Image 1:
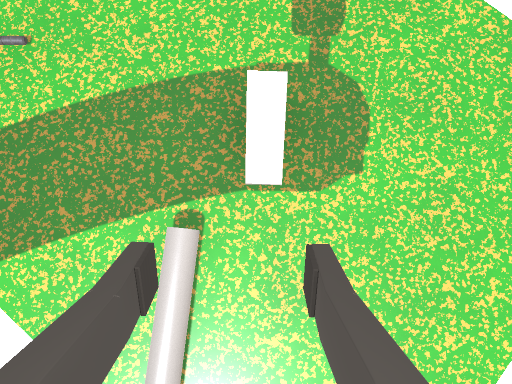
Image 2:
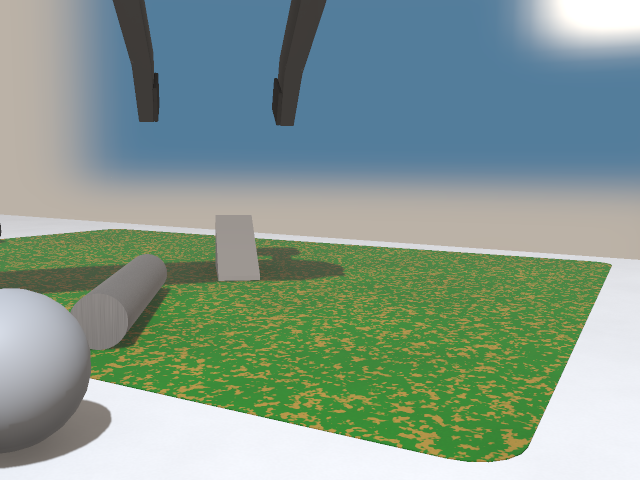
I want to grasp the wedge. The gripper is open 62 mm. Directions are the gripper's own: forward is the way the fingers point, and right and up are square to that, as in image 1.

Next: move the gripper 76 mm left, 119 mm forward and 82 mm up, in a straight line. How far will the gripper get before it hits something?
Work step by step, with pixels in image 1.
Path of the gripper's tip: (230, 265) to (127, 58)
Height above the table: 101 mm to 38 mm
Nothing is in the way.
Answer: All the way

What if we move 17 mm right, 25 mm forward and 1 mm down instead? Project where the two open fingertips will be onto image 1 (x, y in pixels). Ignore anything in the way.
(206, 238) and (332, 239)

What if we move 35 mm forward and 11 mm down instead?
(177, 244) and (294, 245)

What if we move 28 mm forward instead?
(173, 232) and (297, 234)

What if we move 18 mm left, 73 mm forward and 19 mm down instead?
(163, 225) and (259, 226)

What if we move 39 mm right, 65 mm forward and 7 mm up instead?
(251, 193) and (356, 194)

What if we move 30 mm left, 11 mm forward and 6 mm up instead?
(95, 238) and (234, 240)

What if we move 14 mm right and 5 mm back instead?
(187, 272) and (340, 274)

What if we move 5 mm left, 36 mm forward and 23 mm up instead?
(163, 184) and (288, 185)
